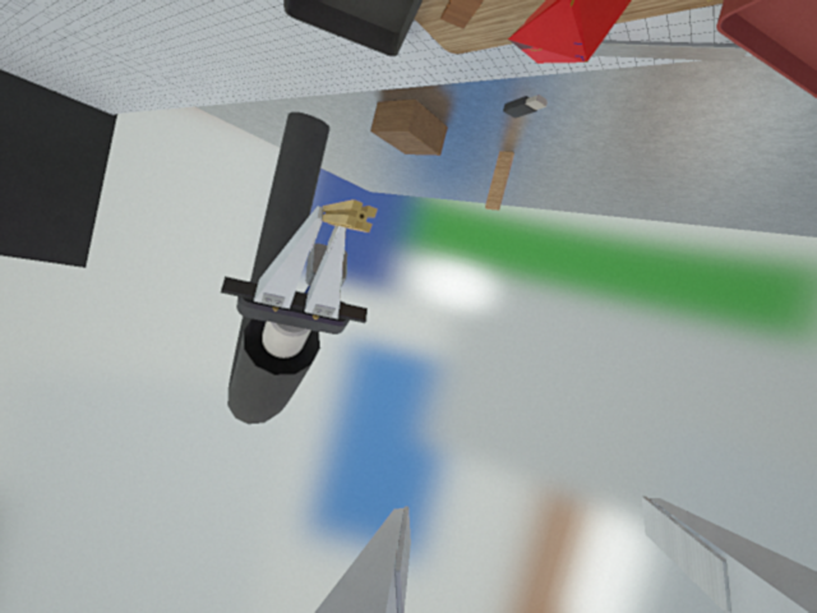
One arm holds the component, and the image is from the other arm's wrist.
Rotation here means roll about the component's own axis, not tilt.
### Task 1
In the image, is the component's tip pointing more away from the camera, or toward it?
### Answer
toward
